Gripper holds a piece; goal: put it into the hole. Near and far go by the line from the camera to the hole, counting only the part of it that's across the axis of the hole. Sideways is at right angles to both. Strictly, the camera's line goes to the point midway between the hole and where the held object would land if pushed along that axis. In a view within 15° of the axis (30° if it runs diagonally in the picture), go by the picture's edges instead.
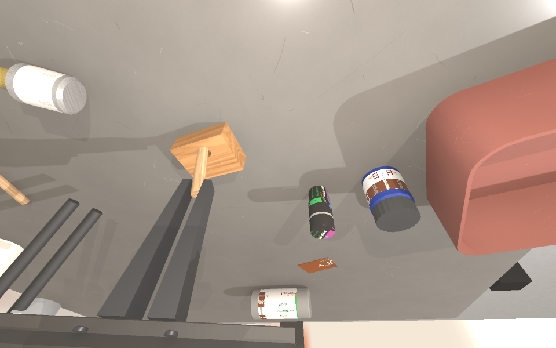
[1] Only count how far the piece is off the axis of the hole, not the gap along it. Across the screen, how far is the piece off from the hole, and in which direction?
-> 1.6 mm to the left

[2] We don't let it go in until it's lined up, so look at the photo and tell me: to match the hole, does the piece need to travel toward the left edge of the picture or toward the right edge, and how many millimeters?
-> Toward the right edge, 1.6 mm

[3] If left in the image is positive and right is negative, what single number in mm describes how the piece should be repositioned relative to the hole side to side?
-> -1.6 mm

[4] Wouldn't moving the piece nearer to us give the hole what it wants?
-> No

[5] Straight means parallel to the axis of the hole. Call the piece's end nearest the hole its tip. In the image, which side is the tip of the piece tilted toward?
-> Left
